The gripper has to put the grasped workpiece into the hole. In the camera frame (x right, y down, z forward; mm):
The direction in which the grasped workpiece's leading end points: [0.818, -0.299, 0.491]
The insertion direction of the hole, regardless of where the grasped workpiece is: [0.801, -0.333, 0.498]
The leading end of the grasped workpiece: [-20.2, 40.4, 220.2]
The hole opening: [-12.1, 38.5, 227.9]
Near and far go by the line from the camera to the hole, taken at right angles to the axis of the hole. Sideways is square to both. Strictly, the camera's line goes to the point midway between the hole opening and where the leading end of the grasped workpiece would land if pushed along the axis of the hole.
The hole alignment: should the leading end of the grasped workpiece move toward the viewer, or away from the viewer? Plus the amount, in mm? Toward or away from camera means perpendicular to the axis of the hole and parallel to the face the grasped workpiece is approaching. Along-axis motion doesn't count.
3 mm away

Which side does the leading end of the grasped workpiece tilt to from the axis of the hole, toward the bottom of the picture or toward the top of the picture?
down

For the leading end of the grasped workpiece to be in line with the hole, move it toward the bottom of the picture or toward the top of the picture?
down

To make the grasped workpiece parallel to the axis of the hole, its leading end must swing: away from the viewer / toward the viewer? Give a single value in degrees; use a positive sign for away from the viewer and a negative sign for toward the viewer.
+0.1
